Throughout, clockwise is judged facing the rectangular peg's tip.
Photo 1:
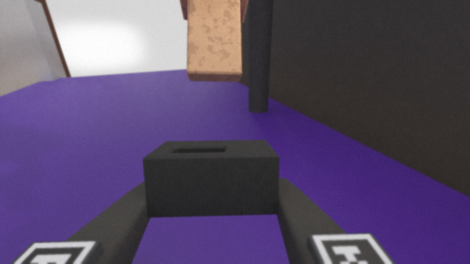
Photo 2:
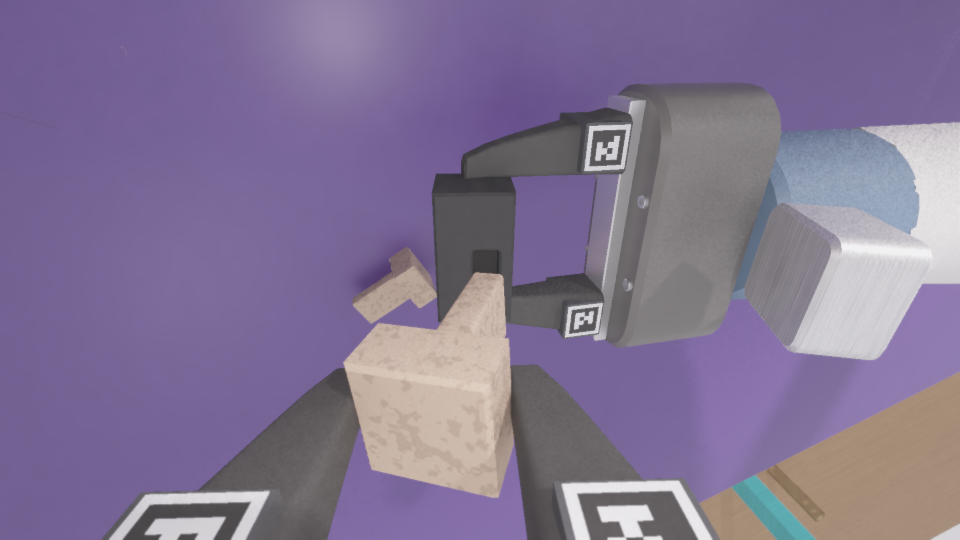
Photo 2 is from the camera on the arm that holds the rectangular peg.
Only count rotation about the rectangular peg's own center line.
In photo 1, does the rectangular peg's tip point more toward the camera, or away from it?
Toward

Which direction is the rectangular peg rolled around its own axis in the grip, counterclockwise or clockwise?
Clockwise
